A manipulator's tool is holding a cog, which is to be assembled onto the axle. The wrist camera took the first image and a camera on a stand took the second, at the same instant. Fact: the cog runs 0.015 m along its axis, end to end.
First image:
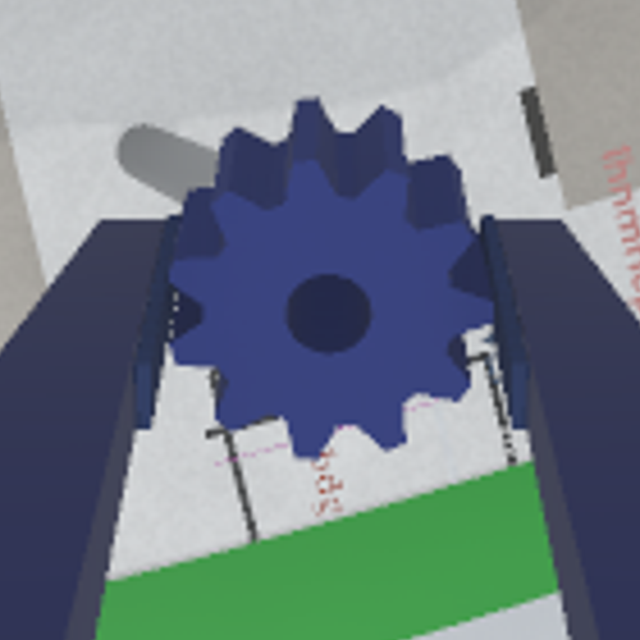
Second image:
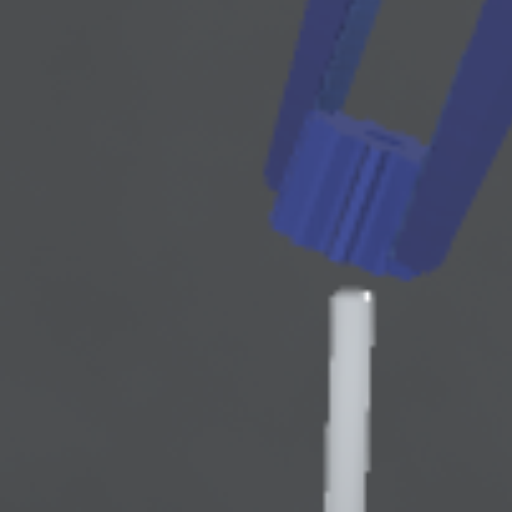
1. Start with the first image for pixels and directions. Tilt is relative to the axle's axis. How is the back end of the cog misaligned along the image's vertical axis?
Tilted down

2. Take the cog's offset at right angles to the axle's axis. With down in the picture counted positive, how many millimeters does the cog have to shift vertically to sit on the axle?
-2 mm

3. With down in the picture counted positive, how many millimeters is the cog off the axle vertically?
2 mm

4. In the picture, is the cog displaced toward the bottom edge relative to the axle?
Yes

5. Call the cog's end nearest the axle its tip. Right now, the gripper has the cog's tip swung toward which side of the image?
Right

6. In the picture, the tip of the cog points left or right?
right

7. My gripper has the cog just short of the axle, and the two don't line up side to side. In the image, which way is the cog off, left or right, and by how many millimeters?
Right, 5 mm
